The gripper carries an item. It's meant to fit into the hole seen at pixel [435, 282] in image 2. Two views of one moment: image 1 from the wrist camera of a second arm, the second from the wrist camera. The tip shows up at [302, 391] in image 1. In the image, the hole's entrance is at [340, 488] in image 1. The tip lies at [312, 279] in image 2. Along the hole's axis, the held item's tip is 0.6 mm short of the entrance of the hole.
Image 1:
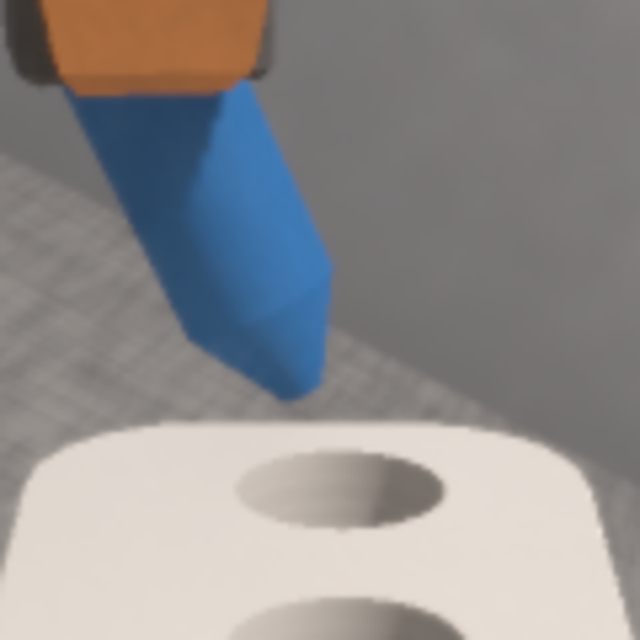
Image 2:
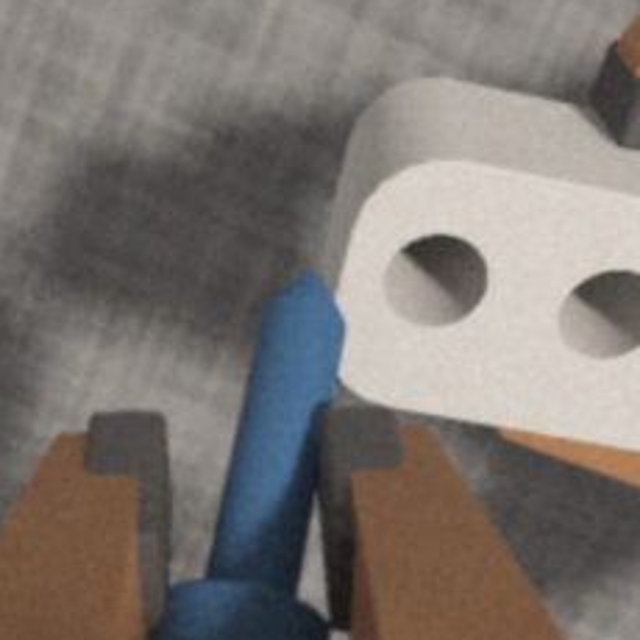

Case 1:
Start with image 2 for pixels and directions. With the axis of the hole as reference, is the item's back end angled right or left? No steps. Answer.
Left

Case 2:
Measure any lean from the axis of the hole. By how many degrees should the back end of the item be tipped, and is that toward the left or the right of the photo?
12°, toward the right.

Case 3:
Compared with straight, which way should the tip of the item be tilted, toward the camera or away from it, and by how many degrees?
Away from the camera, 24°

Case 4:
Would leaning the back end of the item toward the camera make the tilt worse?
No

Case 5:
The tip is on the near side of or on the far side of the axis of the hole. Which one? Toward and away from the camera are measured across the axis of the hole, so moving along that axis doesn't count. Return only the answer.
Near side

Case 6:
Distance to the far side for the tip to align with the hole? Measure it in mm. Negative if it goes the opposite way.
1.7
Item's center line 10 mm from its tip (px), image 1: [204, 187]
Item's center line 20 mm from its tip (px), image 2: [271, 483]
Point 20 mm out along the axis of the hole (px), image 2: [455, 418]
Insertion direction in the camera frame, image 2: [0.02, -0.69, 0.72]
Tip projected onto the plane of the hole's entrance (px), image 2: [312, 275]
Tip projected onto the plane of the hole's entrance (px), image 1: [302, 404]

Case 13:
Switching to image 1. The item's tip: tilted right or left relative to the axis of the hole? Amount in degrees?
26 degrees right

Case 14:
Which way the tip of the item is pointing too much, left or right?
It points too much to the right.

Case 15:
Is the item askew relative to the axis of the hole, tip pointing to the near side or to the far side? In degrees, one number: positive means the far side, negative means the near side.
-4

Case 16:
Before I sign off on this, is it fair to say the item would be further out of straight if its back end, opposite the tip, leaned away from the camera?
Yes

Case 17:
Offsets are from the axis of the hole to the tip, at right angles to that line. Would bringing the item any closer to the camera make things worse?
No
